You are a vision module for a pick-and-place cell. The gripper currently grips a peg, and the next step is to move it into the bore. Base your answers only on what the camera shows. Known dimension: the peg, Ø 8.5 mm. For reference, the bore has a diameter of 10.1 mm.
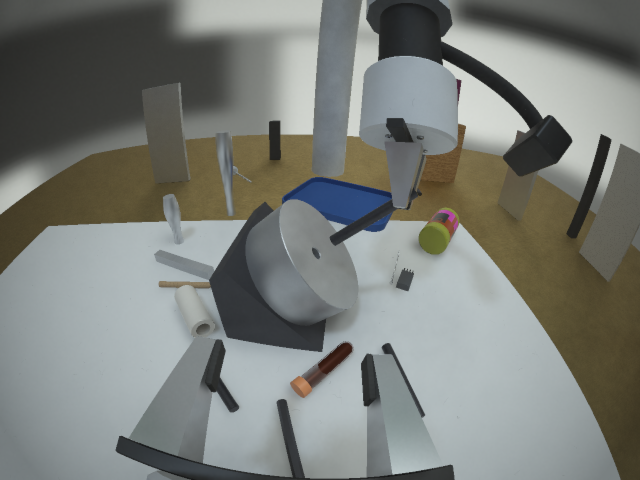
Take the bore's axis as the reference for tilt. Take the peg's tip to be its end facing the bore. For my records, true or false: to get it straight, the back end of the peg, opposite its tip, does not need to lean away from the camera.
True

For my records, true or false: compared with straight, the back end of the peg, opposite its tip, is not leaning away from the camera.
False

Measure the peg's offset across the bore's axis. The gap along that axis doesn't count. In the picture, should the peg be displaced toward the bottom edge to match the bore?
Yes
